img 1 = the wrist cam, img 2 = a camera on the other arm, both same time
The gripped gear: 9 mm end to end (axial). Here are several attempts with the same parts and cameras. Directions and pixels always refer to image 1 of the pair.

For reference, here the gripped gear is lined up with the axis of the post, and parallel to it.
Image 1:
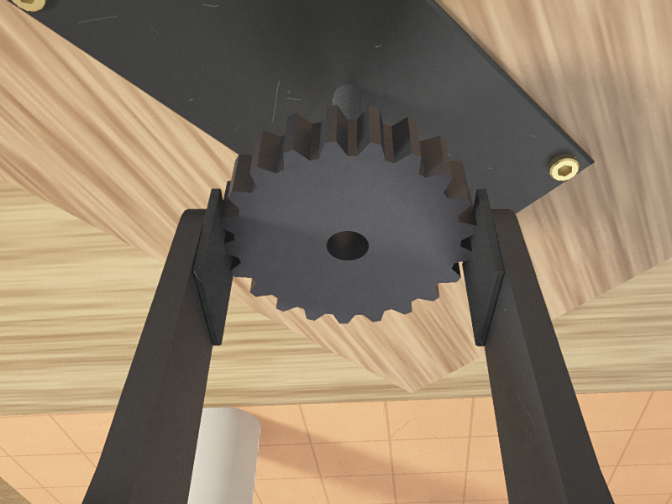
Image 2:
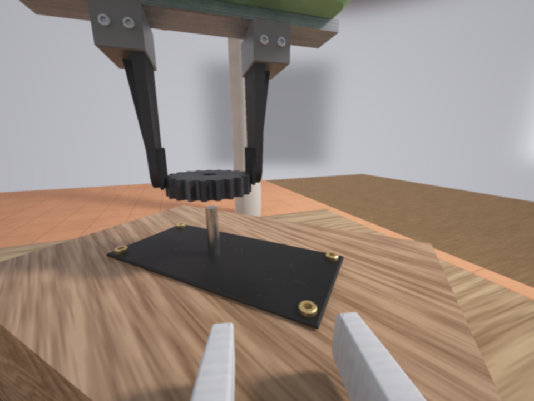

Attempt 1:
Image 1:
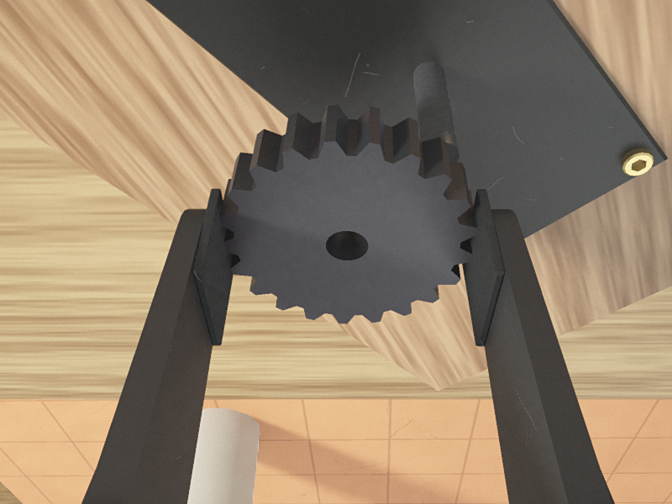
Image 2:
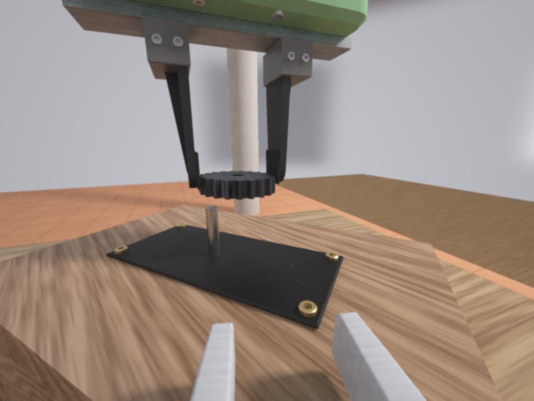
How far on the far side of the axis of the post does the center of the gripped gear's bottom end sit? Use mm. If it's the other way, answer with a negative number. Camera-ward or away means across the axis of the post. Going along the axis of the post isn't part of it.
+5.0
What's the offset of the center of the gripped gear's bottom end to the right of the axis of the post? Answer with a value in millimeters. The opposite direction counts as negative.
-17.0
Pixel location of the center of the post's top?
(440, 157)
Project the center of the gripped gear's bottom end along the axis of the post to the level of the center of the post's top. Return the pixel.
(348, 185)
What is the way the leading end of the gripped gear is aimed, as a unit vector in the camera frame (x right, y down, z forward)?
[0.03, -0.73, 0.69]
